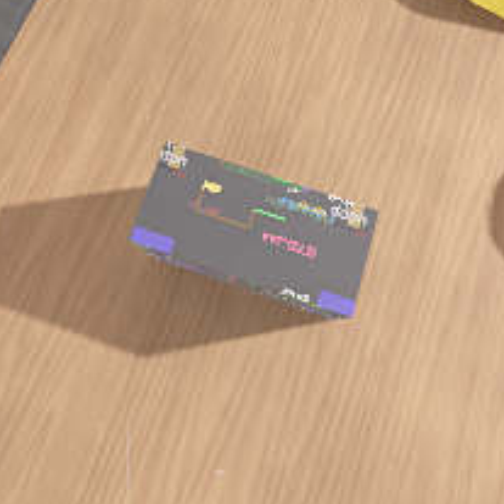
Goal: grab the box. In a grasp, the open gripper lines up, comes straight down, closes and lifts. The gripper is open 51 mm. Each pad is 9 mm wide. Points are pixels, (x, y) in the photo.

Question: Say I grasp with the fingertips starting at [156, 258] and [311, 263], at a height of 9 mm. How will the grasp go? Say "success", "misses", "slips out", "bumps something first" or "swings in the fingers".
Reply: bumps something first
